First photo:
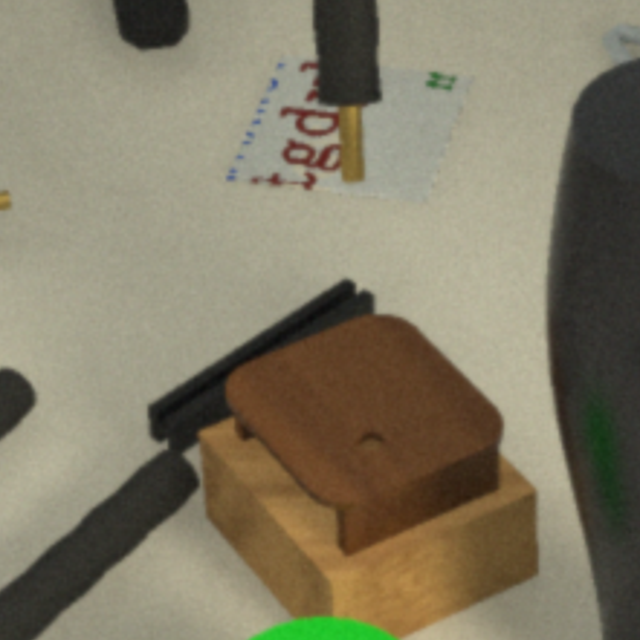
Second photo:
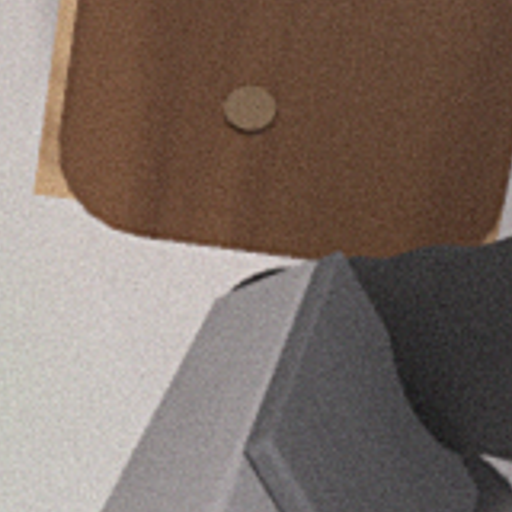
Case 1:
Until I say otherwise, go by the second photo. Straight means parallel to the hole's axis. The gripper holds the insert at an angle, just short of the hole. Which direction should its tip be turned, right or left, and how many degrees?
Right, 16 degrees
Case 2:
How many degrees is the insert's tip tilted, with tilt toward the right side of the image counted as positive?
-16°
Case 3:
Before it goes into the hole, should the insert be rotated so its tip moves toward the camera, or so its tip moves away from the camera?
It should be rotated so its tip moves toward the camera.
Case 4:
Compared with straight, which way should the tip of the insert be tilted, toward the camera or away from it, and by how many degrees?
Toward the camera, 23°
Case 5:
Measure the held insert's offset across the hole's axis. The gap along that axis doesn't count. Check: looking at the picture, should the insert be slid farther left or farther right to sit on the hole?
Farther right
